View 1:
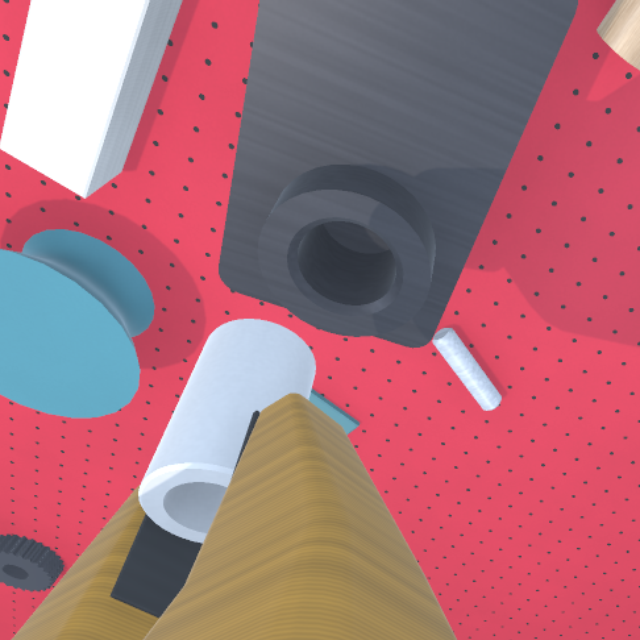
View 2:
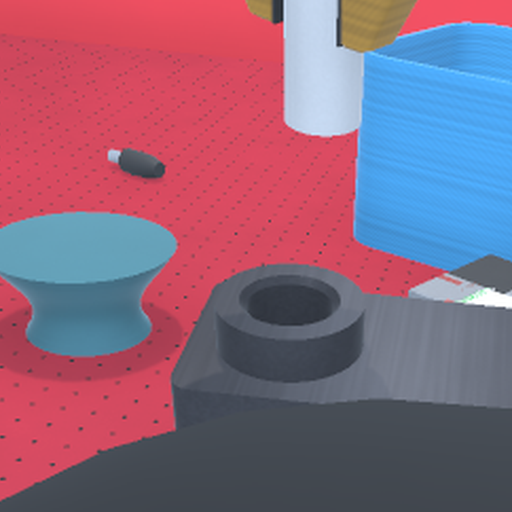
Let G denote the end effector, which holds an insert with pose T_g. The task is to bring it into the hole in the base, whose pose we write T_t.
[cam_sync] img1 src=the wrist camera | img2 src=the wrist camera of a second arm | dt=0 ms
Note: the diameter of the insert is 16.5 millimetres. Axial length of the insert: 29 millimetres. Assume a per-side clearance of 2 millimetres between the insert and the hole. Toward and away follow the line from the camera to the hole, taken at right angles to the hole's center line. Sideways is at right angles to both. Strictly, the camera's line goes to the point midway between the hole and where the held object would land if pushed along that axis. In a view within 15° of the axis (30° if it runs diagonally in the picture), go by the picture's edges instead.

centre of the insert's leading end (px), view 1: (261, 361)
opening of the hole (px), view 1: (345, 269)
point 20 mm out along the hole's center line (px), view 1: (326, 327)
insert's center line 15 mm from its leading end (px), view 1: (237, 430)
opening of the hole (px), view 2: (289, 299)
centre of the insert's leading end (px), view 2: (323, 119)
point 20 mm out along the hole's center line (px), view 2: (289, 220)
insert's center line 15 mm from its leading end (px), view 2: (324, 48)
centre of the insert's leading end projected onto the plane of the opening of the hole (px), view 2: (320, 286)
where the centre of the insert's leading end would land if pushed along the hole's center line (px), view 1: (316, 233)

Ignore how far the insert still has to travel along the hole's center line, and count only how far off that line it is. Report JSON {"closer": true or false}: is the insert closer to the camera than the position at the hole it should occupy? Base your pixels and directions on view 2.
{"closer": false}

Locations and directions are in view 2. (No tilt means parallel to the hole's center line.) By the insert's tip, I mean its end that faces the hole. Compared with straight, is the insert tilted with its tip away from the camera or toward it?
It's tilted with its tip away from the camera.

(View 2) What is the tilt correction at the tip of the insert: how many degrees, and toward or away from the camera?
3° toward the camera
